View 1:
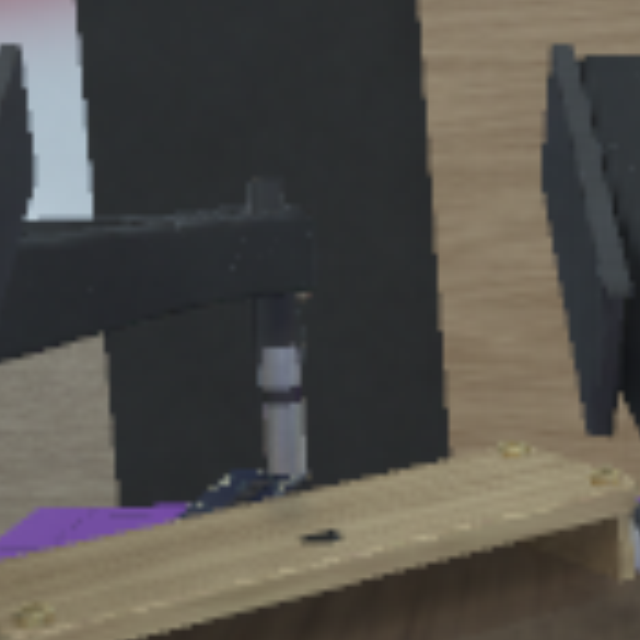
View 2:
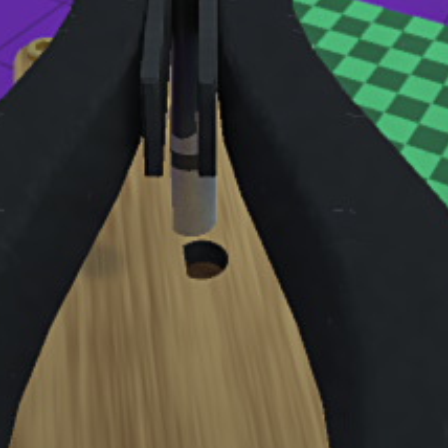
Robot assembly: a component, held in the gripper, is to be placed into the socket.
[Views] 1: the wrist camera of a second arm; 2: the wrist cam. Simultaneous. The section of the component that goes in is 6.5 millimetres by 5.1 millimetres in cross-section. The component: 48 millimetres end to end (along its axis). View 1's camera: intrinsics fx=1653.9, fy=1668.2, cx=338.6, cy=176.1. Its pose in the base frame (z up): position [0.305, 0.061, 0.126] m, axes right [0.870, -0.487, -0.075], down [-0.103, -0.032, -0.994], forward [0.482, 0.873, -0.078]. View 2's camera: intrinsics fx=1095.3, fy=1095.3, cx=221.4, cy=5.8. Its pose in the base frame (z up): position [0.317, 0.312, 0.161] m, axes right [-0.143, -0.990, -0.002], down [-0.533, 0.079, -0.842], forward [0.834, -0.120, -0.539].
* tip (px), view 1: (287, 469)
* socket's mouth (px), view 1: (320, 537)
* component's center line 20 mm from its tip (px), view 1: (278, 348)
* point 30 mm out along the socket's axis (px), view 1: (306, 356)
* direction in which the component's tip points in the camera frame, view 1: [0.07, 0.99, 0.08]
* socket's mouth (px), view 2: (201, 259)
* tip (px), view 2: (191, 220)
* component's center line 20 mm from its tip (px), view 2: (189, 101)
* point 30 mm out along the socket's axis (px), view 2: (198, 90)
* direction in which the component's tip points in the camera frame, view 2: [0.00, 0.84, 0.54]
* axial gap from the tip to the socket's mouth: 11.7 mm
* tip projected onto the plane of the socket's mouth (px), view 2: (193, 282)
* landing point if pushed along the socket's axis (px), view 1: (293, 540)
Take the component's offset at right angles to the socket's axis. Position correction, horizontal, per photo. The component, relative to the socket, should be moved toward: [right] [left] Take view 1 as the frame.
Right
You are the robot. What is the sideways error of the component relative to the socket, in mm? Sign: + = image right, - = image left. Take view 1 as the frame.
-4.5 mm
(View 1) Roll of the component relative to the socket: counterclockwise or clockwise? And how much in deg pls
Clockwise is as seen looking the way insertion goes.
21 degrees clockwise
